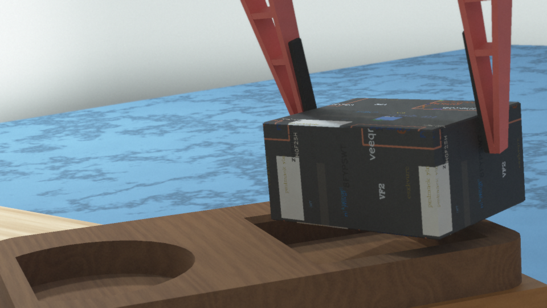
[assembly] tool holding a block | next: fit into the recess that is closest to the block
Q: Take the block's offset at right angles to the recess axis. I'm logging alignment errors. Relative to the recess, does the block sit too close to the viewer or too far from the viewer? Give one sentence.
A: It sits too close to the viewer.
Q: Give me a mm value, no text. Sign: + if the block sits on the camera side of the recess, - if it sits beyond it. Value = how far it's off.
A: 6.6
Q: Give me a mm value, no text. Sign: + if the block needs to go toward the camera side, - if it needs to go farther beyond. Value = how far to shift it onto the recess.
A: -6.6
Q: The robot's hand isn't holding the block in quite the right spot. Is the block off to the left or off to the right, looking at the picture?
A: It's off to the right.
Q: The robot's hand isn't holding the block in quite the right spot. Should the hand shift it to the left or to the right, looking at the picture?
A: It should shift it to the left.
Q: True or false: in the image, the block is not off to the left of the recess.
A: True
